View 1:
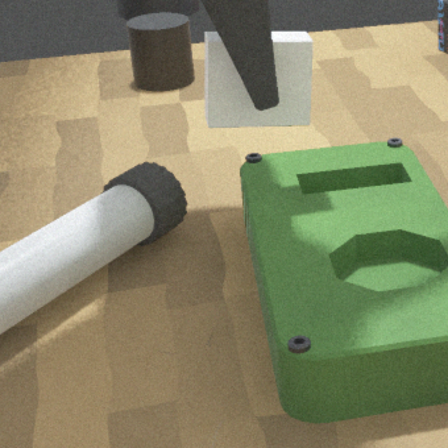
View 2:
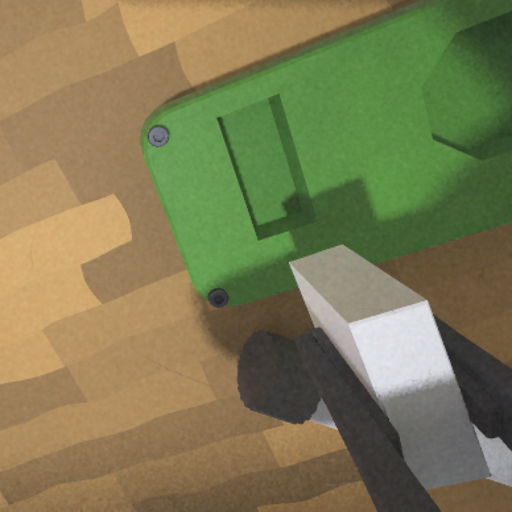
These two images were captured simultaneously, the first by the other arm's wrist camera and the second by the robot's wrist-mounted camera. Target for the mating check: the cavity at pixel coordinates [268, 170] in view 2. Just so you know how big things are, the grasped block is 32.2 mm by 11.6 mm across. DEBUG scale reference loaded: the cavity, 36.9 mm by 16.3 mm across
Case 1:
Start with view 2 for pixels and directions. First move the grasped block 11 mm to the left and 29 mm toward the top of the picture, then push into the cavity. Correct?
Not yet. Swing the grasped block's tail end 4 degrees to the right and 4 degrees toward the bottom of the picture, pivoting on its leading end. Roll it 2 degrees clockwise, as seen from its tail end. Then make that move, and slide it straight in.
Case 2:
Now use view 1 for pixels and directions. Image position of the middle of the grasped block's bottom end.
(257, 121)
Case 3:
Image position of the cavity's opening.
(353, 177)
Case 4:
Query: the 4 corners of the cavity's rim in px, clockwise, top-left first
(296, 174), (401, 162), (412, 181), (302, 194)
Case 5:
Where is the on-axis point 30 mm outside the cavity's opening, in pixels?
(350, 94)
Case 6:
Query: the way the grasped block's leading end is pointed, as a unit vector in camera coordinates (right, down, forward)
[-0.07, 0.93, 0.35]
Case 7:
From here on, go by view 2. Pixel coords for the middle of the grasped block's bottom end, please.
(339, 315)
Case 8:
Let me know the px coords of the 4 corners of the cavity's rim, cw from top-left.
(216, 117), (279, 93), (317, 221), (258, 240)
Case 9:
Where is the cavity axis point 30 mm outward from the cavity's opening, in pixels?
(322, 202)
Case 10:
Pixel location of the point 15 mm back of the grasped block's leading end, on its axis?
(375, 353)
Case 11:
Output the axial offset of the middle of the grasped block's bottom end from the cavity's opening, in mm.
23 mm
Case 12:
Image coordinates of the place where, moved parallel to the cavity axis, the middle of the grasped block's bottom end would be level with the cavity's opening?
(295, 269)
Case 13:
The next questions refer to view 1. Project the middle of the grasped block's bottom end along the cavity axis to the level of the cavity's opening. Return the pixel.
(262, 186)
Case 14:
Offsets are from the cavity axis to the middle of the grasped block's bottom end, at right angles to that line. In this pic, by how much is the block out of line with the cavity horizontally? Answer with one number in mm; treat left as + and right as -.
+30 mm
